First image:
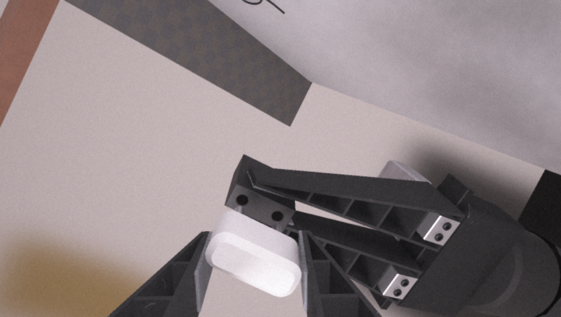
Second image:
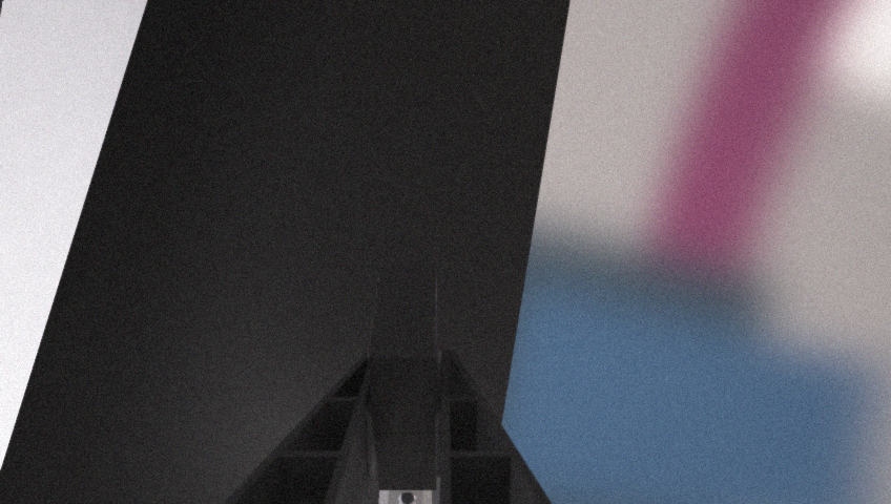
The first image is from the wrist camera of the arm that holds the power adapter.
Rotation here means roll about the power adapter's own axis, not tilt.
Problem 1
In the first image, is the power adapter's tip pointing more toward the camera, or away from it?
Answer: away
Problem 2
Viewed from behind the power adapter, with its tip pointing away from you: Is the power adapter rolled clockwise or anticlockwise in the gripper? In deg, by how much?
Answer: clockwise, 28.3°
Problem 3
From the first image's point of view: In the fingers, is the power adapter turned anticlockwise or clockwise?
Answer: clockwise
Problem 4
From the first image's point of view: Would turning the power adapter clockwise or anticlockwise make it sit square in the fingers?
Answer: anticlockwise
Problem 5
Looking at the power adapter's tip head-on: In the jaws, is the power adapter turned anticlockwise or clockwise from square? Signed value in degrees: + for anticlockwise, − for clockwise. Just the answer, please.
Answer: 28.3
